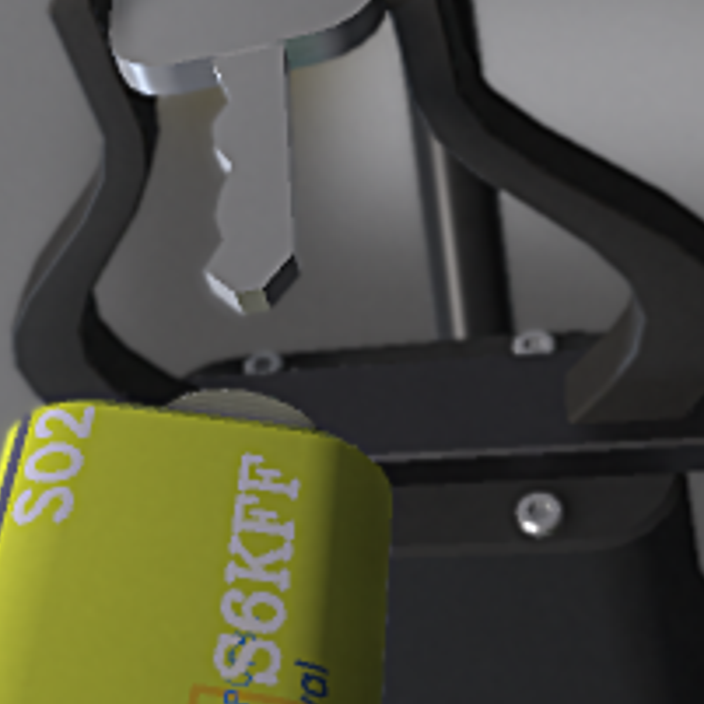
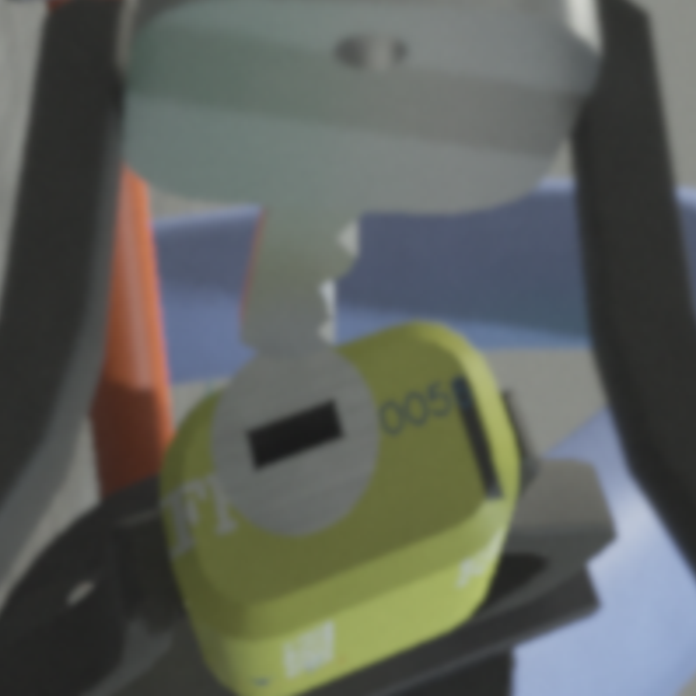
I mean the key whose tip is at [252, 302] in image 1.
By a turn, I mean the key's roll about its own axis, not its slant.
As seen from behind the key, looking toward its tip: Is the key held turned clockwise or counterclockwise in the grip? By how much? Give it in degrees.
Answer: 0.0°
